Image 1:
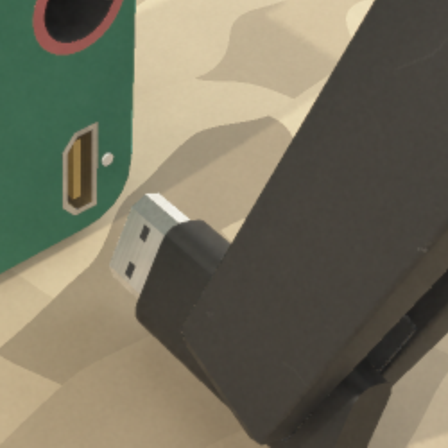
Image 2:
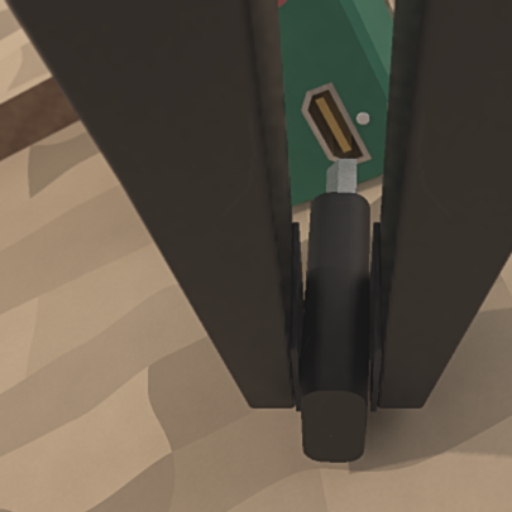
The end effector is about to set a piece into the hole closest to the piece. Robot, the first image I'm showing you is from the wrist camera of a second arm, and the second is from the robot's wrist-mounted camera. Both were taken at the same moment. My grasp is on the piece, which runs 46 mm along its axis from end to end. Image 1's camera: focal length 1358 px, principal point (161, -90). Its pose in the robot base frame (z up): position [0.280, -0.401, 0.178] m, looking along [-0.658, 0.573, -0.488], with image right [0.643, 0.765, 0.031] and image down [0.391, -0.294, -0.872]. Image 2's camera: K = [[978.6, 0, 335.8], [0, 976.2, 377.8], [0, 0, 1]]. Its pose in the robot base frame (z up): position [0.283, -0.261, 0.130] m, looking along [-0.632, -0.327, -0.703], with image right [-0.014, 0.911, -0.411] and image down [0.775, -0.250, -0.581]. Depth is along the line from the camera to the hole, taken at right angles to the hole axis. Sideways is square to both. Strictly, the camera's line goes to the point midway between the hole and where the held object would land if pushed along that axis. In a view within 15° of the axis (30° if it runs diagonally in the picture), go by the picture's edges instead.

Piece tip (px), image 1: (130, 234)
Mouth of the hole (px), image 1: (79, 172)
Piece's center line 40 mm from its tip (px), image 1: (323, 407)
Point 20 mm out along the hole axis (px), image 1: (165, 244)
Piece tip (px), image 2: (341, 193)
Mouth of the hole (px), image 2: (333, 128)
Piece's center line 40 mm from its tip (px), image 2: (334, 393)
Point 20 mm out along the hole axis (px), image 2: (331, 210)
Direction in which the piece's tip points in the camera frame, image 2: [0.03, -0.78, 0.63]
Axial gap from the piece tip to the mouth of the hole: 12 mm
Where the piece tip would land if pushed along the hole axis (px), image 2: (342, 144)
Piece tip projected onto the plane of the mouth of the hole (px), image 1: (79, 190)

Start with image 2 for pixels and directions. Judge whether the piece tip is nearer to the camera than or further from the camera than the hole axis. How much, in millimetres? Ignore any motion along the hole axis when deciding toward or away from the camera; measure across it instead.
Further, 3 mm

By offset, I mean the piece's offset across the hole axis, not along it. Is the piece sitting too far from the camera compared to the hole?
Yes

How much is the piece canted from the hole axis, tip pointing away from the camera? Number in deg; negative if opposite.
0

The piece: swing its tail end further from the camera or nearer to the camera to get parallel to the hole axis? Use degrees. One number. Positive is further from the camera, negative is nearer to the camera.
0

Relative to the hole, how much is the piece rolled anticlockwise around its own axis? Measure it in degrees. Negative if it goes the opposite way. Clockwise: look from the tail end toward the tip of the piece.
-24

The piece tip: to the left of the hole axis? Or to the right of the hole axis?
Right

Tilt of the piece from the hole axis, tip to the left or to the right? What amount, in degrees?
Right, 1°

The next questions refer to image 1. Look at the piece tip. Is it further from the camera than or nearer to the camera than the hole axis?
Further

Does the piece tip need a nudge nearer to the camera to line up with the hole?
Yes
